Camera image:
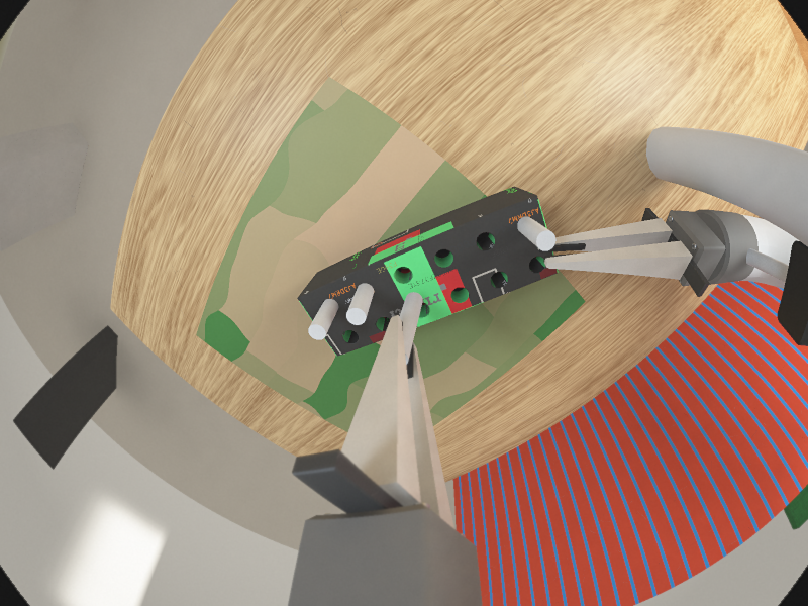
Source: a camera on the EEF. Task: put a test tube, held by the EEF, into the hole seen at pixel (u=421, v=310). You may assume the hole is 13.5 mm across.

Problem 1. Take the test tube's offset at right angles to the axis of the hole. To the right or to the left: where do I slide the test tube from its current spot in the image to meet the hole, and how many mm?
To the right, 5.2 mm
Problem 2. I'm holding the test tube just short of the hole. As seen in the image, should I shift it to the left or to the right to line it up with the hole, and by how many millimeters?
To the right, 5.2 mm
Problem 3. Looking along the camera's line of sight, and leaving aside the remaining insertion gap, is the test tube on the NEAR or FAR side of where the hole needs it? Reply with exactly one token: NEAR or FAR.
NEAR
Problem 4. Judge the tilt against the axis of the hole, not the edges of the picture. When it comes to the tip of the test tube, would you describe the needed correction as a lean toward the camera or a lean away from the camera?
Away
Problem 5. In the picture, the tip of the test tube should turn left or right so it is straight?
left
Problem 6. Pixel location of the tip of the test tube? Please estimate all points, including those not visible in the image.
[414, 299]
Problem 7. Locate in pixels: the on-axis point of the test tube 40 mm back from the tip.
[405, 330]
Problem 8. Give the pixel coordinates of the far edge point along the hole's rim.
[421, 317]
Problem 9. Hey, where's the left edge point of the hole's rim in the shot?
[412, 310]
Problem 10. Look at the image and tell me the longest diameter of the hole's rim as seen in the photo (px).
17 px
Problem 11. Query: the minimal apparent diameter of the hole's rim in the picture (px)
15 px
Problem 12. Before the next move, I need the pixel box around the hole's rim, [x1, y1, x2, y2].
[412, 302, 429, 317]
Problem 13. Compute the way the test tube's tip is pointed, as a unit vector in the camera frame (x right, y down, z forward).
[0.17, -0.52, 0.84]
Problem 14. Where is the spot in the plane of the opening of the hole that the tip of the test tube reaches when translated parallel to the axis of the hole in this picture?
[414, 298]
